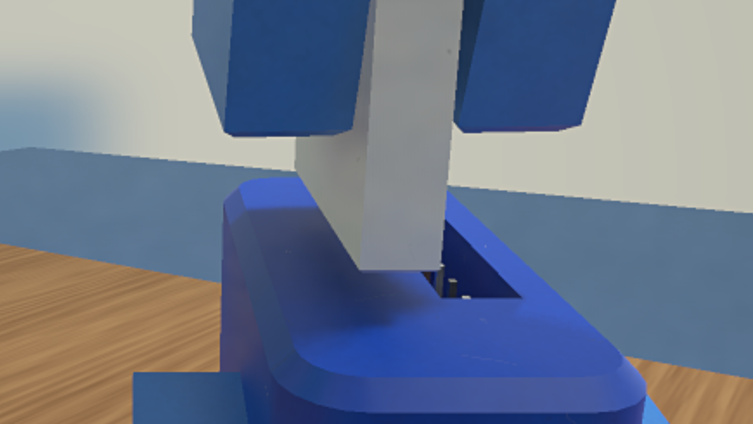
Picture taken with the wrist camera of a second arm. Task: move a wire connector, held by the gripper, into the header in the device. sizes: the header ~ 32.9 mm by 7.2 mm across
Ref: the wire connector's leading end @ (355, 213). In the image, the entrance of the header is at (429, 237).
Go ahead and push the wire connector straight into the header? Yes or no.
No. Shift the wire connector 7.4 mm to the right and 7.0 mm further from the camera. Then guide it straight in.

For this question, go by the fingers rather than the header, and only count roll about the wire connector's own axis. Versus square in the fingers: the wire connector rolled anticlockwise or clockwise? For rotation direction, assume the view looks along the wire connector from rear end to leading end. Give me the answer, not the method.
clockwise
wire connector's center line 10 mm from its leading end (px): (361, 114)
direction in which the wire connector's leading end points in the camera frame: [0.00, 0.96, 0.27]
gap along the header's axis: 4.2 mm
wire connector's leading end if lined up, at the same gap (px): (432, 199)
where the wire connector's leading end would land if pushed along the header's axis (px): (352, 253)
